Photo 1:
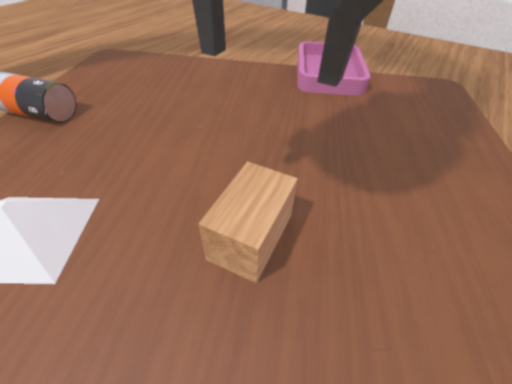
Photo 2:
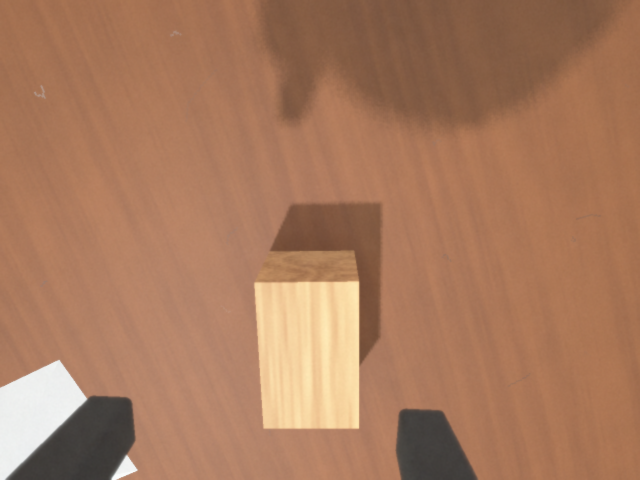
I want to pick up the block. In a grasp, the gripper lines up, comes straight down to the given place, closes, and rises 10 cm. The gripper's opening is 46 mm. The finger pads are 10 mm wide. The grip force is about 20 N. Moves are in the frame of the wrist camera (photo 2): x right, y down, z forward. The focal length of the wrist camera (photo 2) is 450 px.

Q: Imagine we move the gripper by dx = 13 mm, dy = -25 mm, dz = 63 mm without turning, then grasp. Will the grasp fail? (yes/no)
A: yes
